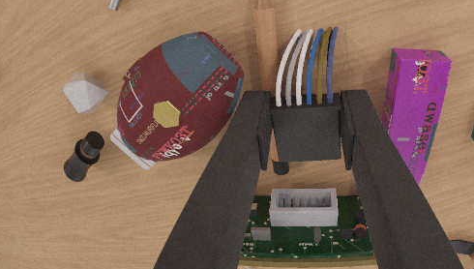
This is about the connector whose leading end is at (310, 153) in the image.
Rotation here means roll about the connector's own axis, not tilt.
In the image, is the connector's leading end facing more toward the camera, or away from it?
Away
